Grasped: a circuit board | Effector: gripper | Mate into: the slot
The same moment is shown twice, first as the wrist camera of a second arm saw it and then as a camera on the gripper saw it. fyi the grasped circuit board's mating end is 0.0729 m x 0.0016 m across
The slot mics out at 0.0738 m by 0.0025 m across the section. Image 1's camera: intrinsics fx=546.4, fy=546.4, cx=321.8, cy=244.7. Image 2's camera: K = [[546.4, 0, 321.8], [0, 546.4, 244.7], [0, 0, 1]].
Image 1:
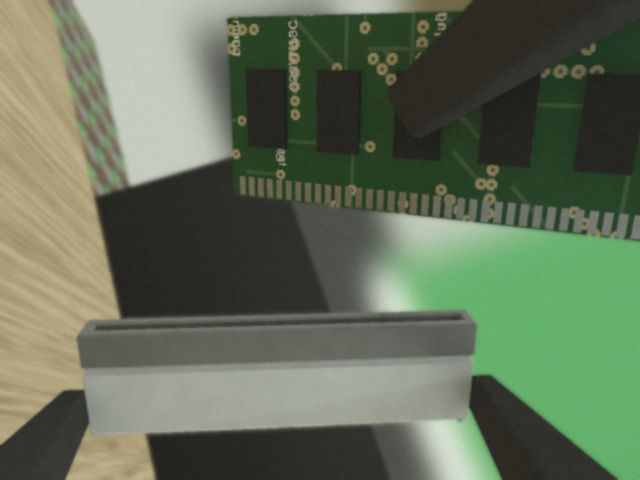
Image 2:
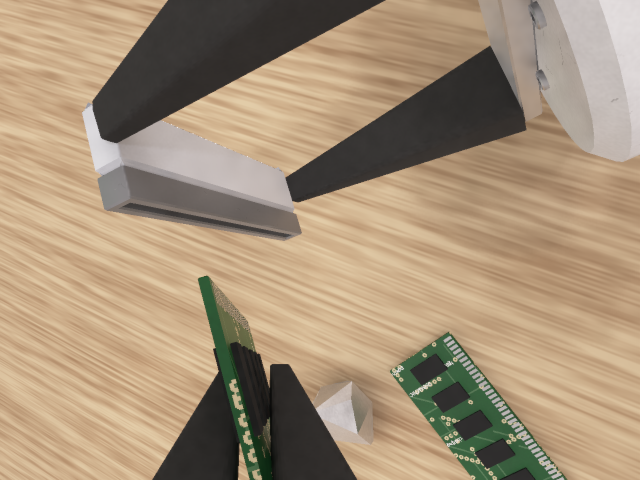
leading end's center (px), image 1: [416, 215]
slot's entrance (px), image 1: [282, 321]
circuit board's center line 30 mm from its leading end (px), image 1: [428, 30]
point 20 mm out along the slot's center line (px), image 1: [280, 226]
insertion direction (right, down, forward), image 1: [-0.01, 0.95, 0.32]
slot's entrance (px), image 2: [227, 225]
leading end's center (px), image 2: [230, 305]
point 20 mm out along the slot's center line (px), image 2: [247, 297]
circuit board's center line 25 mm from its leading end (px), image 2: [262, 425]
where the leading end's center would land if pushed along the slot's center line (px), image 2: [201, 198]
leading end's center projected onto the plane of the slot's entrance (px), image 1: [408, 340]
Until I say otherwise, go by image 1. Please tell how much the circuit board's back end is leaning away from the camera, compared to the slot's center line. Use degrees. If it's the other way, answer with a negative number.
0
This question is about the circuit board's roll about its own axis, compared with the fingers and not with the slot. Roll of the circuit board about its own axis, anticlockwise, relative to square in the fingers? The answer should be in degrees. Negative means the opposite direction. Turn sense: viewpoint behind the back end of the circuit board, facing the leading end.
4
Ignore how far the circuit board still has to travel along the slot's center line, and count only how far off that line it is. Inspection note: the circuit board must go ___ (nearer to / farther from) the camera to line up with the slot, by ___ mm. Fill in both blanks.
Farther from, 6.3 mm
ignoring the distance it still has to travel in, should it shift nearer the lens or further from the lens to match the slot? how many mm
further from the lens, 6.3 mm
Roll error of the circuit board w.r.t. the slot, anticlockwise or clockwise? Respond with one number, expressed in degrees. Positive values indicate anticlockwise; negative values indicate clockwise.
-28
